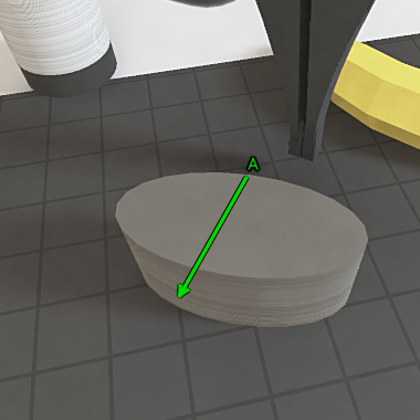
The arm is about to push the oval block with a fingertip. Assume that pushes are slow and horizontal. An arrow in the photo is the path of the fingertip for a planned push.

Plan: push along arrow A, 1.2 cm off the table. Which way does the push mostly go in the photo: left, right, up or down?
down

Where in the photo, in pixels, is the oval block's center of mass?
[240, 251]

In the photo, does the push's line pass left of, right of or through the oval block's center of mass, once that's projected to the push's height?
Left of it

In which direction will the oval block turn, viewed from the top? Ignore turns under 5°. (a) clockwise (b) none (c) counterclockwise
c
